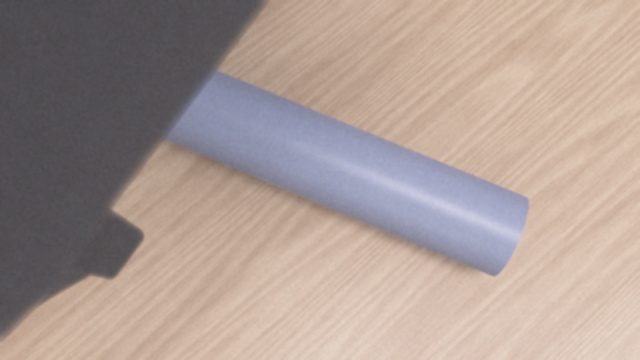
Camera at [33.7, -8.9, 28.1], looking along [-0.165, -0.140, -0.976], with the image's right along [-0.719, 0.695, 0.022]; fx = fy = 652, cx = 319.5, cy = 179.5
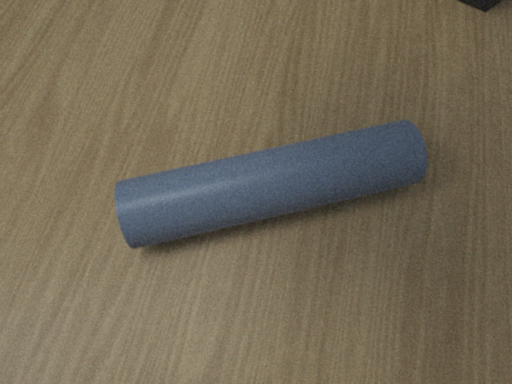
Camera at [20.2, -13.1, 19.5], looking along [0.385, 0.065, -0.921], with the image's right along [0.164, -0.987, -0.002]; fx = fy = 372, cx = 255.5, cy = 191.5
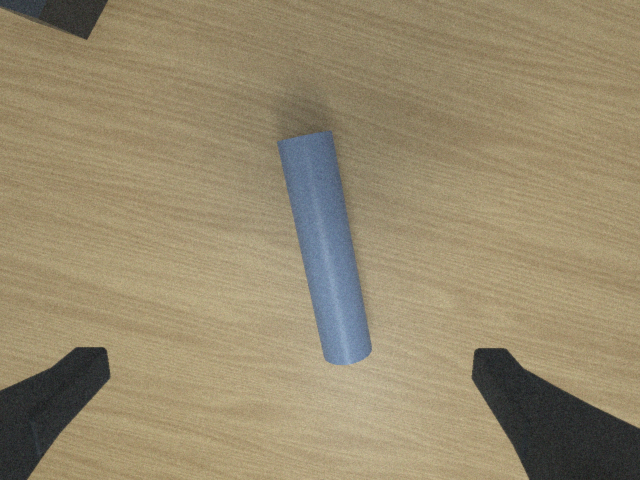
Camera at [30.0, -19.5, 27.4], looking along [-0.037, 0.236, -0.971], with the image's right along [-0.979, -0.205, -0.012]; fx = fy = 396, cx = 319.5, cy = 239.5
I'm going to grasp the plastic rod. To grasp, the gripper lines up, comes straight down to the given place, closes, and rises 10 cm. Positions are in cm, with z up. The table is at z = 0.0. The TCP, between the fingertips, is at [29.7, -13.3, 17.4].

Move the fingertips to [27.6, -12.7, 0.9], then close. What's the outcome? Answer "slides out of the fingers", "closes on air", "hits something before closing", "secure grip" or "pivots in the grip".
secure grip
